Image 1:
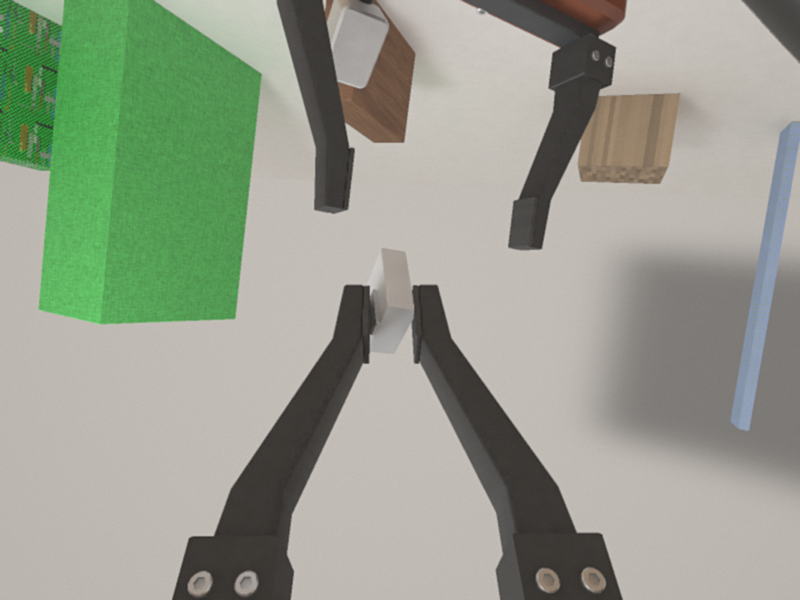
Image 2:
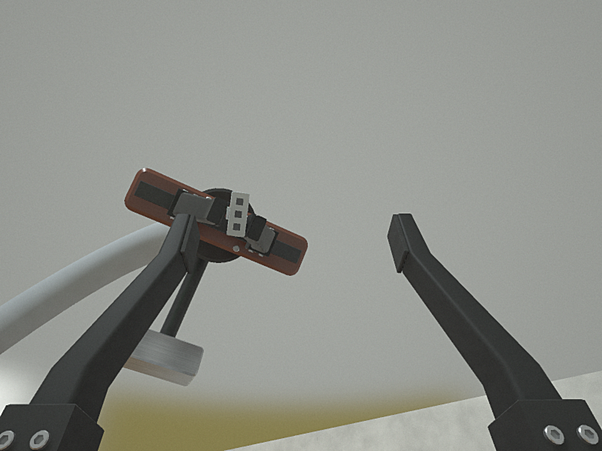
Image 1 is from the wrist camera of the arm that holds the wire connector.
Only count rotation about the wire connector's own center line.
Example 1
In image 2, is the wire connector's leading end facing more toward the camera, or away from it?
Toward

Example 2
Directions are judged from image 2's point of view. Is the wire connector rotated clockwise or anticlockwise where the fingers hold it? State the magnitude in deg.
Anticlockwise, 17°
